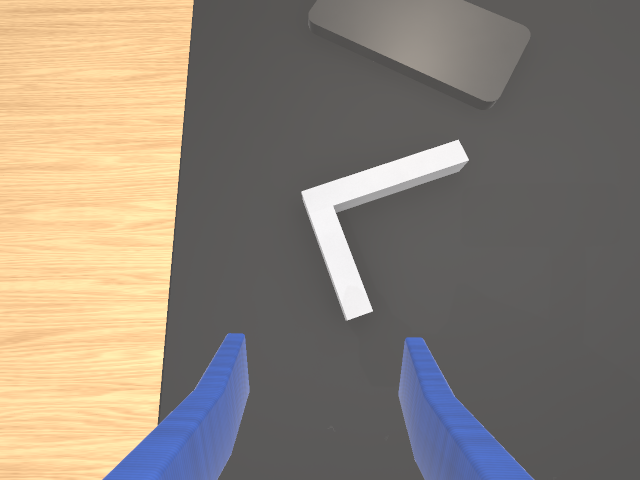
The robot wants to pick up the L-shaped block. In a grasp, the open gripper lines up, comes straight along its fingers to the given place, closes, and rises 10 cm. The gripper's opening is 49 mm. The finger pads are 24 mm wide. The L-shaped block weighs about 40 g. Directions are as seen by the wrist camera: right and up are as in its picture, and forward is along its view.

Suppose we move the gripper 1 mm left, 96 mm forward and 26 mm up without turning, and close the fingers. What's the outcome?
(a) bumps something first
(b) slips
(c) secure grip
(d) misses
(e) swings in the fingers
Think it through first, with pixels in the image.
Open fingertips: [280, 262] and [361, 264]
Their height above the table: 12 mm
Way in: a finger hits the L-shaped block at [366, 292].
Answer: a

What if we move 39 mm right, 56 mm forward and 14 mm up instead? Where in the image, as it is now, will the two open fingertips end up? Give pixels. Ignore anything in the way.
[351, 293] and [452, 295]

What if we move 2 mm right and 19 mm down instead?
[253, 424] and [407, 429]
